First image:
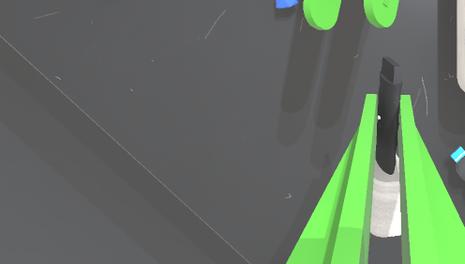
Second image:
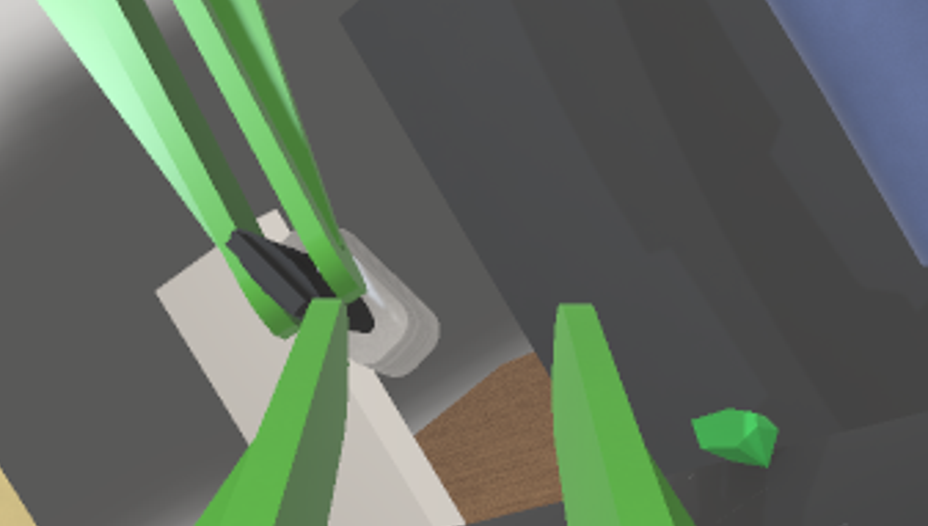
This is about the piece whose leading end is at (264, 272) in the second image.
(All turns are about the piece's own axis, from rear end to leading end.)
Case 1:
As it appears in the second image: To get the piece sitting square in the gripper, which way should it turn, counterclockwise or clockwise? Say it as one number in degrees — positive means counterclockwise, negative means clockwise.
-17

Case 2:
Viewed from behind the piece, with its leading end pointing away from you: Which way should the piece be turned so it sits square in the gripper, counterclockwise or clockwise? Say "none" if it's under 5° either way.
counterclockwise

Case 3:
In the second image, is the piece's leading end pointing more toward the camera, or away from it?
toward
